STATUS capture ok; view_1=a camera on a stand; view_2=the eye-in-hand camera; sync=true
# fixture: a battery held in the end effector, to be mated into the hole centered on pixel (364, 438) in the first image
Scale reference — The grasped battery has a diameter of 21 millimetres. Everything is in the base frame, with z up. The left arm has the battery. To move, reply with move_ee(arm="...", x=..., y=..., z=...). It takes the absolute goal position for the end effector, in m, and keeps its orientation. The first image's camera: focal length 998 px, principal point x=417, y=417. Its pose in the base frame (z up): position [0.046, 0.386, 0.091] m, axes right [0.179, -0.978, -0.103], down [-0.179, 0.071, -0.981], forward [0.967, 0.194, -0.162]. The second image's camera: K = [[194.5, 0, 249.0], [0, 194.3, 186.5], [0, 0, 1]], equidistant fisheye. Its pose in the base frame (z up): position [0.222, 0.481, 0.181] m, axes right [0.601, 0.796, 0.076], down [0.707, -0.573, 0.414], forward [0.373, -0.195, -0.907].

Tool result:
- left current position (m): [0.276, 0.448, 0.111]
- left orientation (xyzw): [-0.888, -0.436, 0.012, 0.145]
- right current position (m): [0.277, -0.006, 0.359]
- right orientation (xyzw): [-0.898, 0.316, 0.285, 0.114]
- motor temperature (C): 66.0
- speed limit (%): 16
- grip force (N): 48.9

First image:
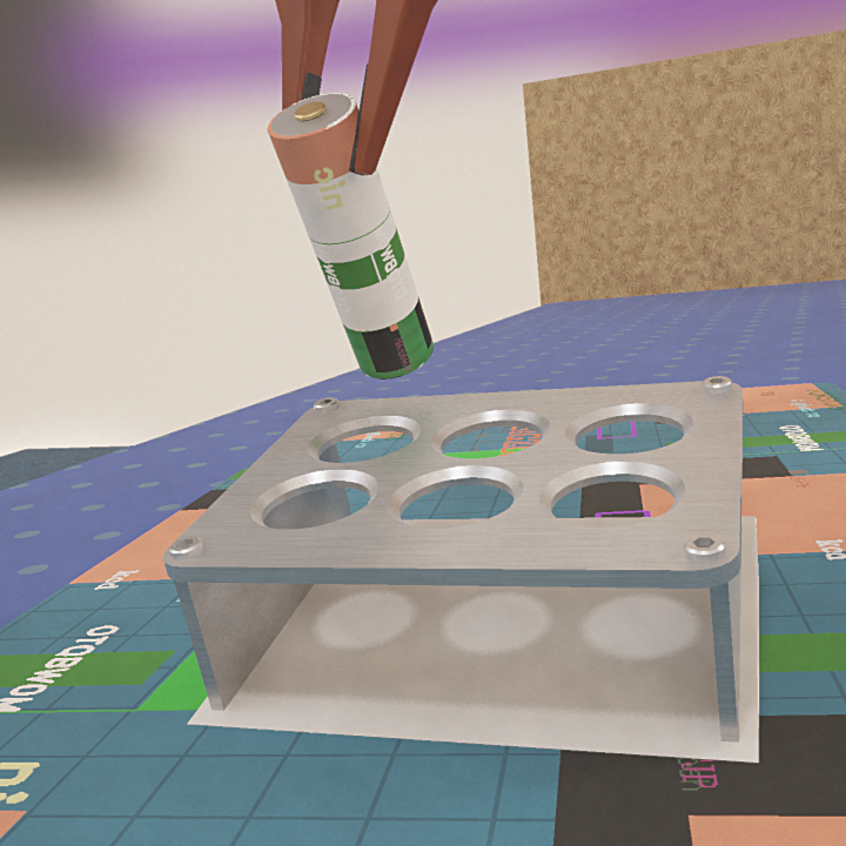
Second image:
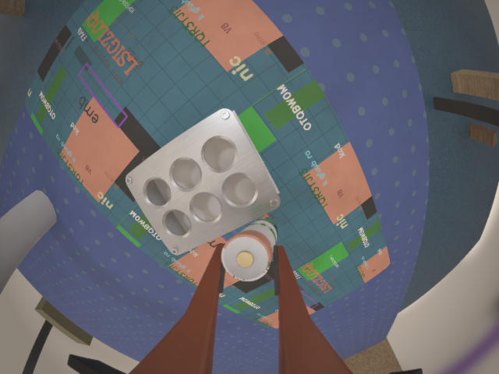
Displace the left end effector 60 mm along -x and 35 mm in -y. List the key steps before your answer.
Now at [0.276, 0.448, 0.111]
Move by [-0.060, -0.035, 0.000]
x: 0.276 - 0.060 = 0.216
y: 0.448 - 0.035 = 0.413
z: 0.111 + 0.000 = 0.111
=> move_ee(arm="left", x=0.216, y=0.413, z=0.111)

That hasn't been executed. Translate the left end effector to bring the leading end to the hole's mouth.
move_ee(arm="left", x=0.243, y=0.451, z=0.095)
